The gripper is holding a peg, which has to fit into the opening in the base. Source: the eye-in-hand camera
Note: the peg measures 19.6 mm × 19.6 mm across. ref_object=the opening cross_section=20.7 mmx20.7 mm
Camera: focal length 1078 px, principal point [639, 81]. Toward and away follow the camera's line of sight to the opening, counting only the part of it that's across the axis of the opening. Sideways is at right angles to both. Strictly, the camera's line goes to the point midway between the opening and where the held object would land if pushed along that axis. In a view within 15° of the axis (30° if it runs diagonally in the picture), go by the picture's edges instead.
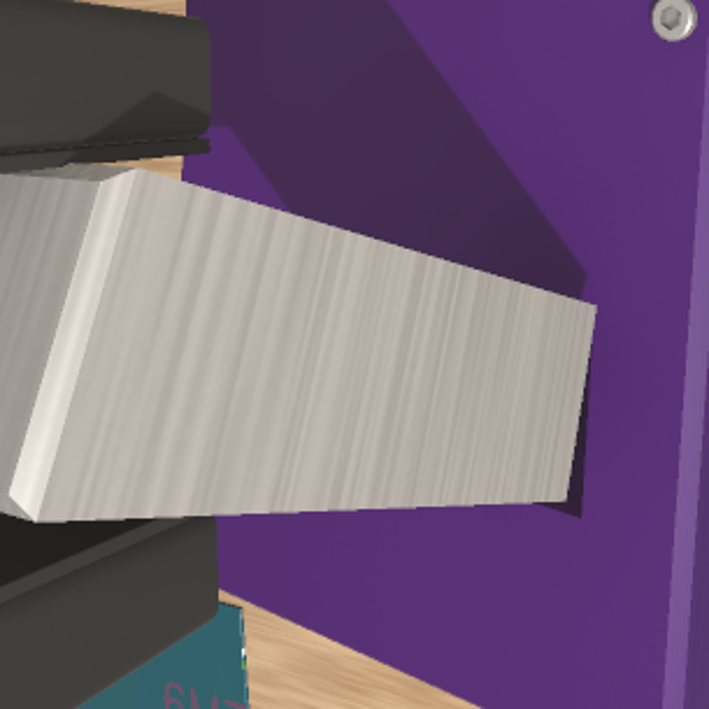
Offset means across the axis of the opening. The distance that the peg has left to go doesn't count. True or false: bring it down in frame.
True
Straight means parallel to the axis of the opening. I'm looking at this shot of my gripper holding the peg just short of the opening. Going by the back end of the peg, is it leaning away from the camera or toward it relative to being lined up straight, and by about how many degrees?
Toward the camera, 13°
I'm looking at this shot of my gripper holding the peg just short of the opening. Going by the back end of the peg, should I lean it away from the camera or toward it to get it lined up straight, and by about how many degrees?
Away from the camera, 13°
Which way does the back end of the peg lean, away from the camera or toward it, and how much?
Toward the camera, 13 degrees.
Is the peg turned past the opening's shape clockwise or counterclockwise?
counterclockwise
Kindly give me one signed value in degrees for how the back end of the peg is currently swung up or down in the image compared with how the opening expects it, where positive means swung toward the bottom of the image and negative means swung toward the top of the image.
-17°
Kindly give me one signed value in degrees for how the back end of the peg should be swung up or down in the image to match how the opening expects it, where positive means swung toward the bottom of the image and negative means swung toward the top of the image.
+17°
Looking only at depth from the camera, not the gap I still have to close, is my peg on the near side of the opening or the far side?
It's on the near side.
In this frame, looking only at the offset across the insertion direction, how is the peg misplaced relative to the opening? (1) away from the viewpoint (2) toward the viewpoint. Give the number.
2
